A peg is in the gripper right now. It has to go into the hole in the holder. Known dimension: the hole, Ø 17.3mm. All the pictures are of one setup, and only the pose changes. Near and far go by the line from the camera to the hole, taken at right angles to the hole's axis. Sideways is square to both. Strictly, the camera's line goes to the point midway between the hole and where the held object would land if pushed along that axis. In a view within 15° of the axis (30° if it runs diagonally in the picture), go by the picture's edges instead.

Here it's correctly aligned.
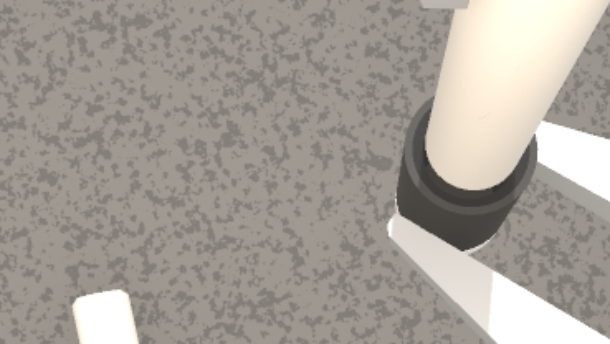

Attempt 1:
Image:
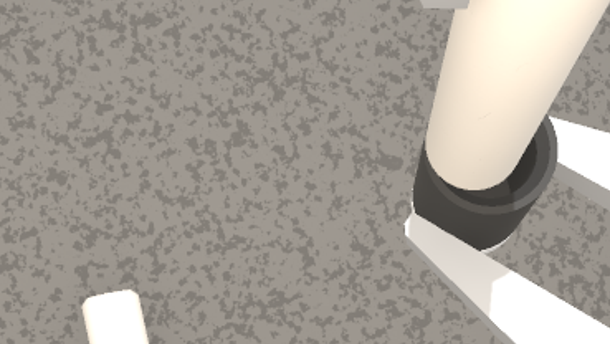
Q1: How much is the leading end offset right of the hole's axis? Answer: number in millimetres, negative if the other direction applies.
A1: -3.2

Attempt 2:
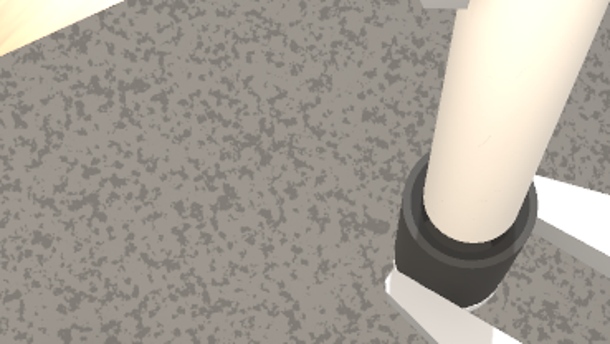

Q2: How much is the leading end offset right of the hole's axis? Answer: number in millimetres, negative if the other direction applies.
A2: 0.0

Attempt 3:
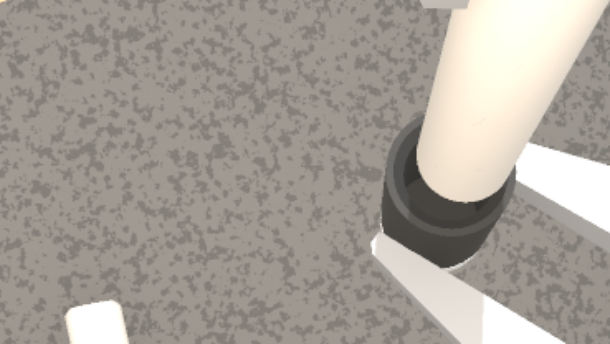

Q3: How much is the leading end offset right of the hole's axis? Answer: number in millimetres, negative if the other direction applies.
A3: 1.3
